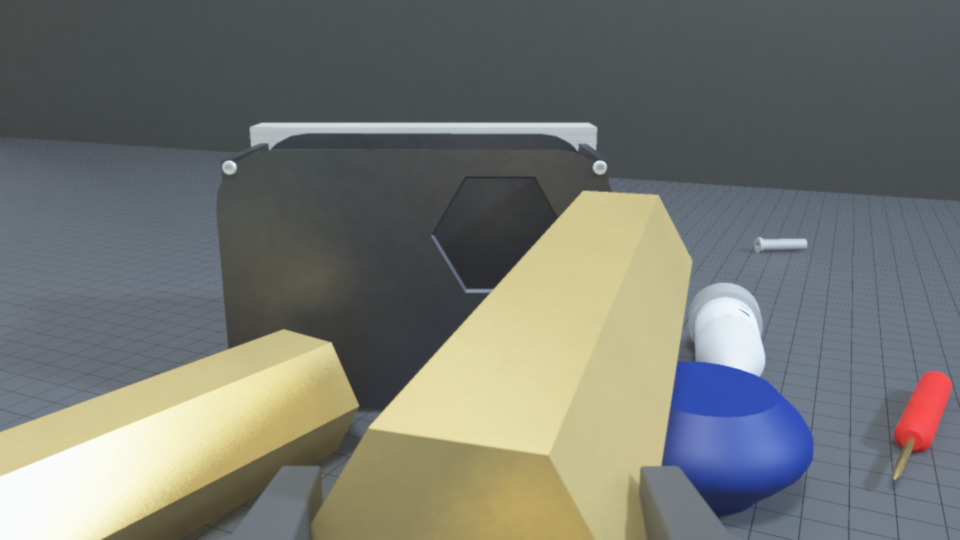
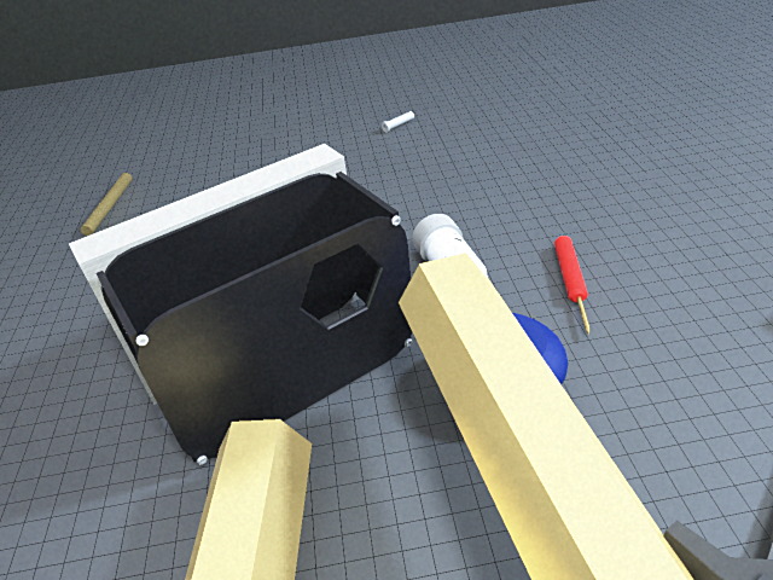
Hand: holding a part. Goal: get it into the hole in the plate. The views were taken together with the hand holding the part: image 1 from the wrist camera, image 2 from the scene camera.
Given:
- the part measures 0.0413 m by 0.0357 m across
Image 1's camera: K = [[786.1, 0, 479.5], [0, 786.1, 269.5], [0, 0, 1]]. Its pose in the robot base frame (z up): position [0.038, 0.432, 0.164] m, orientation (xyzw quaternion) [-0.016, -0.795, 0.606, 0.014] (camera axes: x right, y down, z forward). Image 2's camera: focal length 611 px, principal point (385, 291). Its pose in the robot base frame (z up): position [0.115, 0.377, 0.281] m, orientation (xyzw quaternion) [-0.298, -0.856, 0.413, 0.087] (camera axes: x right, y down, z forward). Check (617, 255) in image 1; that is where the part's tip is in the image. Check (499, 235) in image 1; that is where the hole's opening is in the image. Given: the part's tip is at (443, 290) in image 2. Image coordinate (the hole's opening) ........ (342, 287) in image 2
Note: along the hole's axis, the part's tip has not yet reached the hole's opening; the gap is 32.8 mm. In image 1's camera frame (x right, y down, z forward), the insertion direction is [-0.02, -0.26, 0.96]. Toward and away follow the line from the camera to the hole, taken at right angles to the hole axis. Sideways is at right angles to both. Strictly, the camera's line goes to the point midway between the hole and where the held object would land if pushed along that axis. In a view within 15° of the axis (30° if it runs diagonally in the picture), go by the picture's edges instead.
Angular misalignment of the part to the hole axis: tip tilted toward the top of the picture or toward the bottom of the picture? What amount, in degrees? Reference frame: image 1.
1° up
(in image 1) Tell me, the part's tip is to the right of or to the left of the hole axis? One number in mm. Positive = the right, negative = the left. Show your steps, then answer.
Tip at (617, 255), hole at (499, 235)
Gap along the axis ≈ 32.8 mm
Pushed straight in, it lands at (598, 230)
Its miss has a component of 98.7 px to the right
Scale that way ≈ 3.09 px/mm
Offset = 98.7 / 3.09 = 31.9 mm
Answer: 31.9
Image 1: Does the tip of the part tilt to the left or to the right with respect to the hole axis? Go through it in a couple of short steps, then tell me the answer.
Tip at (617, 255)
50 mm back along its center line: (588, 313)
If it were straight, that would be at (658, 310)
The difference has a component of 68.0 px to the left
At about 4.46 px/mm, that's 68.0 / 4.46 = 15.2 mm
Its back end leans asin(15.2 / 50) = 18° that way, so its tip points to the right
Answer: Right
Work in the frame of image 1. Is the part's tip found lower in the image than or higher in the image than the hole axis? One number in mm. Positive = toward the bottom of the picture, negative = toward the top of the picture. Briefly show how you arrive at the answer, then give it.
Tip at (617, 255), hole at (499, 235)
Gap along the axis ≈ 32.8 mm
Pushed straight in, it lands at (598, 230)
Its miss has a component of 5.0 px toward the top of the picture
Scale that way ≈ 3.02 px/mm
Offset = 5.0 / 3.02 = 1.7 mm
Answer: -1.7
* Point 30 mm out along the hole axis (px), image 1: (503, 258)
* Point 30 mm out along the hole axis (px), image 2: (379, 322)
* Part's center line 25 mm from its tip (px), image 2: (466, 328)
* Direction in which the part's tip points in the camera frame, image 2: [-0.29, -0.62, 0.73]
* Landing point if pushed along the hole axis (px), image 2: (400, 256)
